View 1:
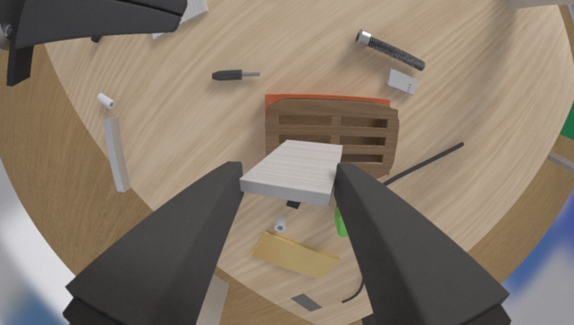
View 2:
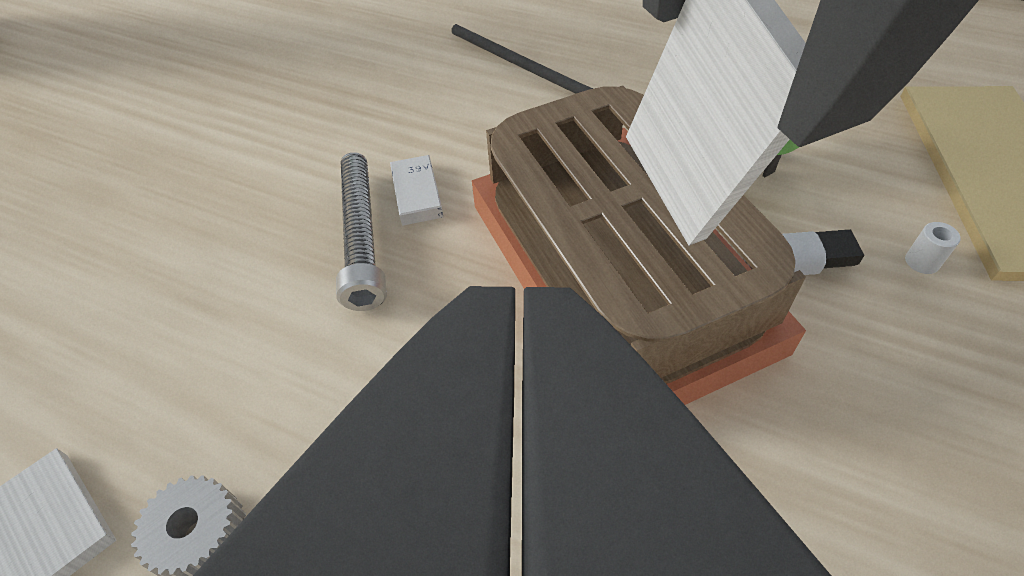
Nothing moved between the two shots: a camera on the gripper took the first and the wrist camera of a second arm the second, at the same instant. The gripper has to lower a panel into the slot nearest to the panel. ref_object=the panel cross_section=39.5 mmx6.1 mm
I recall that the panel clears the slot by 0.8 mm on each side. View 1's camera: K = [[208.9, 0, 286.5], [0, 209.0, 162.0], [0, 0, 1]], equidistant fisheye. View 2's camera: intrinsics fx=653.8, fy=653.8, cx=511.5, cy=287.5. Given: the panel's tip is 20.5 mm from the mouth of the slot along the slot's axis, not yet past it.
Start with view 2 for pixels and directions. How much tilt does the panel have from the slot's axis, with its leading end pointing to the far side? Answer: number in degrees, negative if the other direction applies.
13
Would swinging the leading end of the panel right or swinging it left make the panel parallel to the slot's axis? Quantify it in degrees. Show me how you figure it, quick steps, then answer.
Leading end at (664, 186)
50 mm back along its center line: (733, 73)
If it were straight, that would be at (695, 32)
The difference has a component of 45.1 px right
At about 4.44 px/mm, that's 45.1 / 4.44 = 10.2 mm
Its rear end leans asin(10.2 / 50) = 12° that way, so its leading end points left
Final answer: Right, 12°
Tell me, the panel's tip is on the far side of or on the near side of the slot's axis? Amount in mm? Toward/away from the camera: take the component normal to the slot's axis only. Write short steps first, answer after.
View 2: leading end at (664, 186), slot at (665, 243)
View 1: leading end at (314, 146), slot at (304, 139)
Let g be the gap along the axis, d the offset away from view 2's camera, and s the offset to the right in view 2
s ≈ -3.7 mm
In view 2 it looks 16.3 mm out along the axis: 0.67 g + 0.74 d + 0.01 s = 16.3
In view 1 it looks 5.0 mm across the axis (right is positive): 0.55 d - 0.84 s = 5.0
Solving: g = 20.6 mm, d = 3.4 mm
Final answer: Far side, 3.4 mm
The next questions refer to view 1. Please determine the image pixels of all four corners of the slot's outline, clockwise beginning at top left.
(278, 134), (330, 135), (330, 144), (279, 144)
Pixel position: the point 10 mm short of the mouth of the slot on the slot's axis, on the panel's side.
(305, 143)
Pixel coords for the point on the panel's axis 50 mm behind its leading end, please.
(294, 175)
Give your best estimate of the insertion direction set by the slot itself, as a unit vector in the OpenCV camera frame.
[0.02, -0.35, 0.94]
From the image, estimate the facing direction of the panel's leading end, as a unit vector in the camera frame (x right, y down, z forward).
[0.31, -0.35, 0.88]
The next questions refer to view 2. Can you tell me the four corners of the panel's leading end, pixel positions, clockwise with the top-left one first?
(625, 137), (642, 131), (706, 239), (688, 245)
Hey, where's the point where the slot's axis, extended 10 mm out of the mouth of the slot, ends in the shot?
(670, 221)
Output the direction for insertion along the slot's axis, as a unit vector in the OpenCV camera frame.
[0.04, 0.61, 0.80]
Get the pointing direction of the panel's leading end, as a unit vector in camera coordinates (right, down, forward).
[-0.09, 0.37, 0.92]
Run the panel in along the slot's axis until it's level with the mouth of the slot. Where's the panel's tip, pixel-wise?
(655, 233)
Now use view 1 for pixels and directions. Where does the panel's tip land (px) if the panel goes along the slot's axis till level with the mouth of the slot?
(311, 139)
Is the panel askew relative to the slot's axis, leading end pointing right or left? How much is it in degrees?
Right, 16°
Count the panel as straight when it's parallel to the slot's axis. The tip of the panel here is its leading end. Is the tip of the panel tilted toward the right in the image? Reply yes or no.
yes
